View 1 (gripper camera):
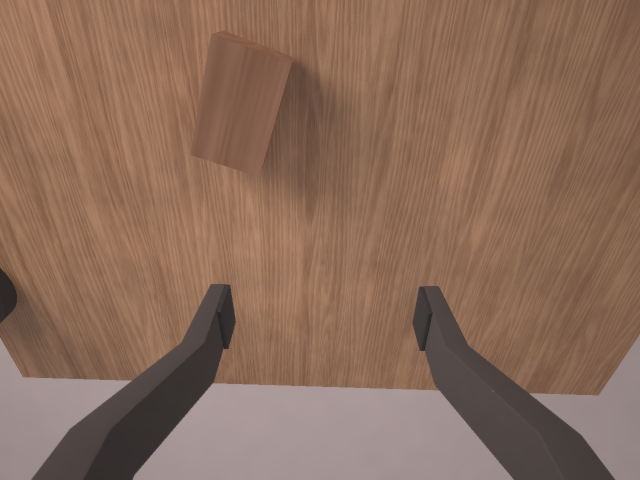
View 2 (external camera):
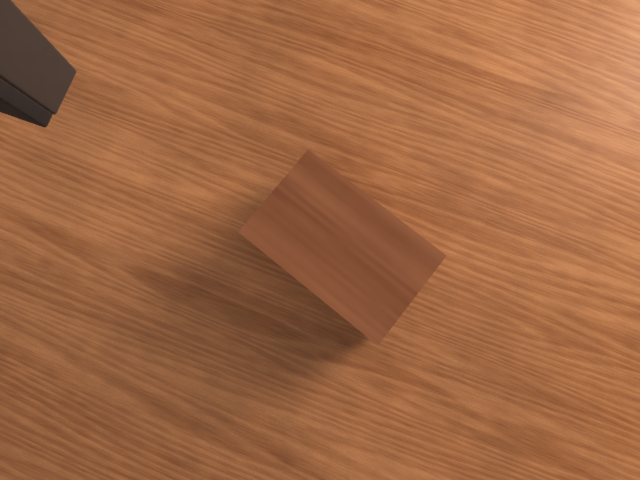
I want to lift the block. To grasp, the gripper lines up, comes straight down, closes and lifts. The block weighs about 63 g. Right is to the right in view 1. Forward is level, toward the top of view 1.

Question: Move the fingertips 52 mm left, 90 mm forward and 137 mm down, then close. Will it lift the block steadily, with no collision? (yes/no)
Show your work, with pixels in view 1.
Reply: Open fingertips: (173, 26) and (298, 27)
Their height above the table: 18 mm
Way in: clear.
The fingers overlap it by 12 mm from their tips.
They meet a corner or a slope.
That's too steep for friction to hold.
Answer: no
